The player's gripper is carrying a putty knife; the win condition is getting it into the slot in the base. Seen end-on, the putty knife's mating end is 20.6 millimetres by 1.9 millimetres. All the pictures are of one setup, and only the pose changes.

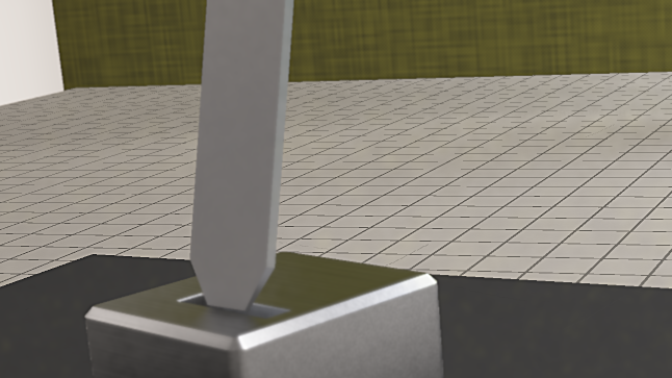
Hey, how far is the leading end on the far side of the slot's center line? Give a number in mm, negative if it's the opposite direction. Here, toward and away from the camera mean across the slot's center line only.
-2.9
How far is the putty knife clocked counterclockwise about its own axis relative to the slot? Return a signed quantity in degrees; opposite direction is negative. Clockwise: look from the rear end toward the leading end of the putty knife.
+1
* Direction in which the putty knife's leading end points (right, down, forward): [-0.08, 1.00, 0.06]

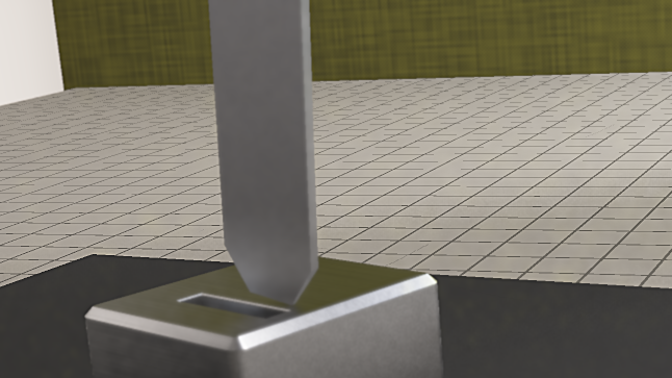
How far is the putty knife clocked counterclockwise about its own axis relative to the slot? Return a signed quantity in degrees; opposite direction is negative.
+5
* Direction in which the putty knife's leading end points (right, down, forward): [0.00, 0.91, 0.41]

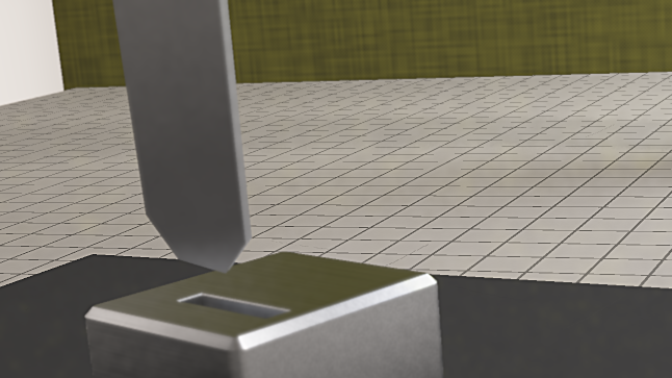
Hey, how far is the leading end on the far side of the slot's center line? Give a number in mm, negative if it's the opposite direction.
-3.1
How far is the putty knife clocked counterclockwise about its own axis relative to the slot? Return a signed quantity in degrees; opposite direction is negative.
+14
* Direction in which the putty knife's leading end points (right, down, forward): [0.02, 0.81, 0.58]

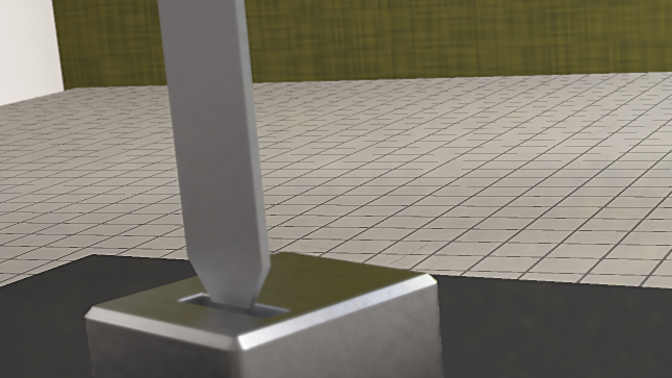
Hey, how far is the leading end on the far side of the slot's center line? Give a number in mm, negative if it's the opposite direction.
0.0
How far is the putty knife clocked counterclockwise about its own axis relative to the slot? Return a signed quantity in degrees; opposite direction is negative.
0
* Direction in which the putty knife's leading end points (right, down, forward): [0.07, 0.96, 0.26]

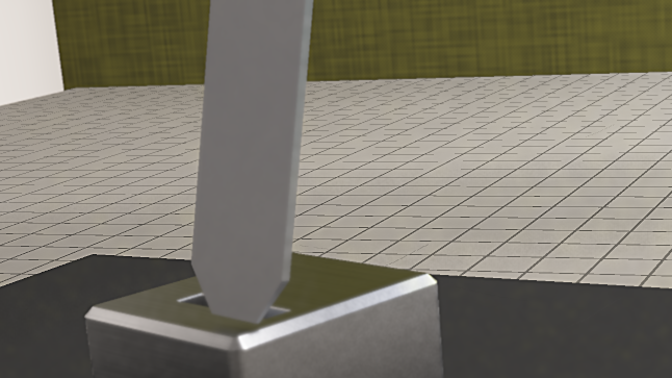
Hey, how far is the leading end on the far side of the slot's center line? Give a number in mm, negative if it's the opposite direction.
-13.5
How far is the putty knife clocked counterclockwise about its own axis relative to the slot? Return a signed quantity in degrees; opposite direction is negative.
+7
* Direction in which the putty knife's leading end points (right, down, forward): [-0.10, 0.99, 0.14]

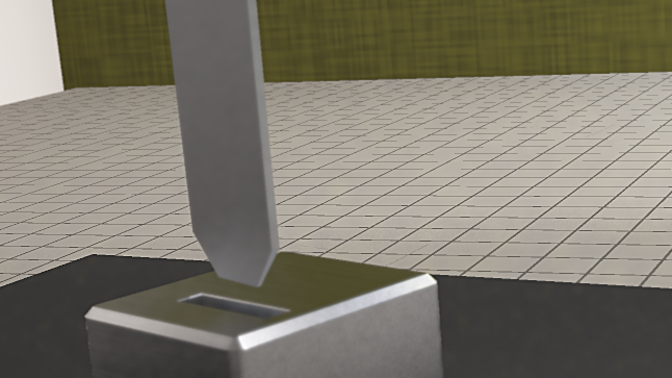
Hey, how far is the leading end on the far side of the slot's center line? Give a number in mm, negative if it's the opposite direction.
+3.3
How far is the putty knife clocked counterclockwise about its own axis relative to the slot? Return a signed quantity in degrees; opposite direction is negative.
+2
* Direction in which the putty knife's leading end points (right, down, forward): [0.05, 0.93, 0.36]

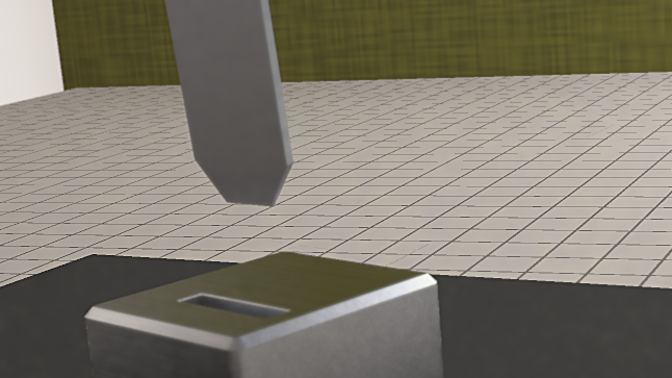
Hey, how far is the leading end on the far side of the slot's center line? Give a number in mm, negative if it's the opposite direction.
+3.0
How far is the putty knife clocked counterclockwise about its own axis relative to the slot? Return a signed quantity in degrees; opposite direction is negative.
+11
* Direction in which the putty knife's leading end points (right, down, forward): [0.11, 0.92, 0.39]

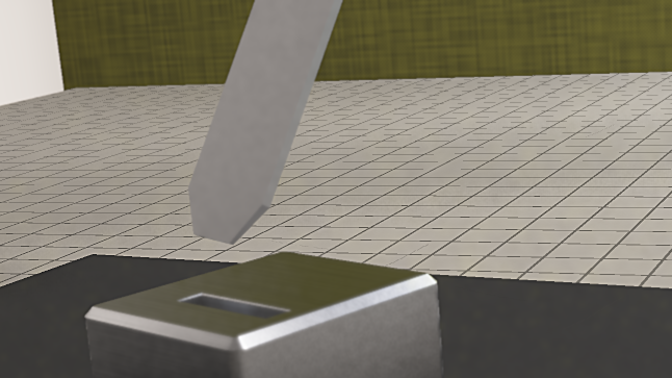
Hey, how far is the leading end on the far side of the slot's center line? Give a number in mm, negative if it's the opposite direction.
+3.8
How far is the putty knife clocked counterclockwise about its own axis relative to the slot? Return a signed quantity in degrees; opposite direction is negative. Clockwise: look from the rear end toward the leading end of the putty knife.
+1
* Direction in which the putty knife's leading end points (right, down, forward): [-0.32, 0.94, -0.09]
